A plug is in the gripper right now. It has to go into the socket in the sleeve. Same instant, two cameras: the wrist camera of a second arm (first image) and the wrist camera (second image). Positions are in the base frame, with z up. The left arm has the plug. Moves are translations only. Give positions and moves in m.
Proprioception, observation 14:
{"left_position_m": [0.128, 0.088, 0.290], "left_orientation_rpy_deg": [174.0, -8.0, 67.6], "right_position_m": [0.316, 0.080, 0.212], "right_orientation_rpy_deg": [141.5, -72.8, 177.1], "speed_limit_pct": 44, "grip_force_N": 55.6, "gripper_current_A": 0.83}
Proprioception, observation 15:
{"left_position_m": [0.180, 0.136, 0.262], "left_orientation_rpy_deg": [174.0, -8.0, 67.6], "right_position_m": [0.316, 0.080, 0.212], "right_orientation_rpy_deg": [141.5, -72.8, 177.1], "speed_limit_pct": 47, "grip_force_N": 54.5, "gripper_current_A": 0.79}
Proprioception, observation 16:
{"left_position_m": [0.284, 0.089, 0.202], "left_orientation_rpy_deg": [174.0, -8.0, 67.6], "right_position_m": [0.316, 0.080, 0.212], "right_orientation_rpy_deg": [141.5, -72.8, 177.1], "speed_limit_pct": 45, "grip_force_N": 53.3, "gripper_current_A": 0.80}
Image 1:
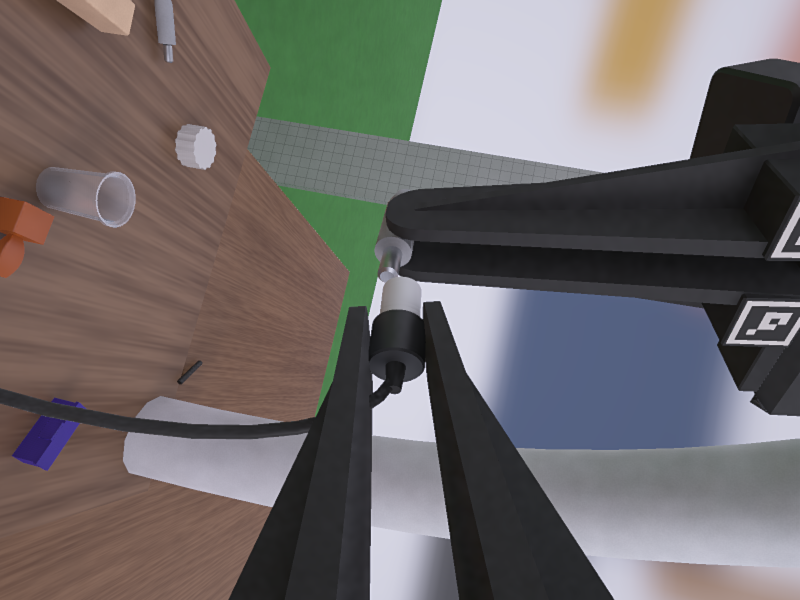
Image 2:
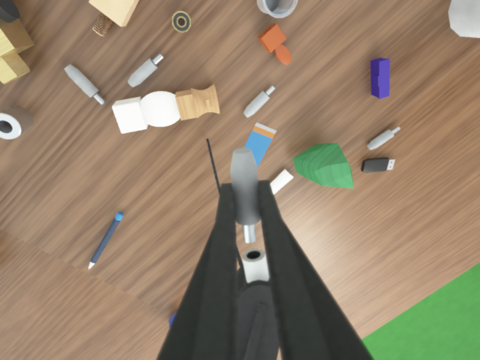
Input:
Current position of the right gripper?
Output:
[0.316, 0.080, 0.212]
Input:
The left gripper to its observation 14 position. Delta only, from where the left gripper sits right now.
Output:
[-0.156, -0.001, 0.088]
